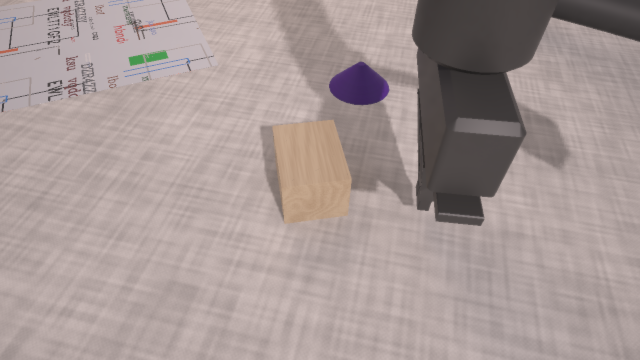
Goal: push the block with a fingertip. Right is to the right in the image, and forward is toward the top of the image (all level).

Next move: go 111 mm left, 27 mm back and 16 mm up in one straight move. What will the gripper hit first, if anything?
The block
